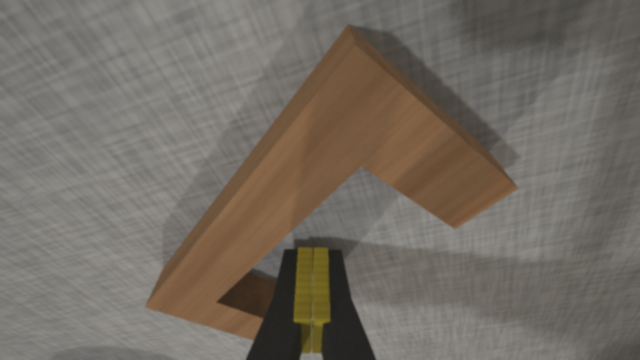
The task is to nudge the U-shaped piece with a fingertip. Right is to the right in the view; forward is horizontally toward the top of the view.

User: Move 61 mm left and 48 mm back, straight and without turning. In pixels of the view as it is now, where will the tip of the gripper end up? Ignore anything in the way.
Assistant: (190, 324)

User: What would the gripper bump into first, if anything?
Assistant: The U-shaped piece
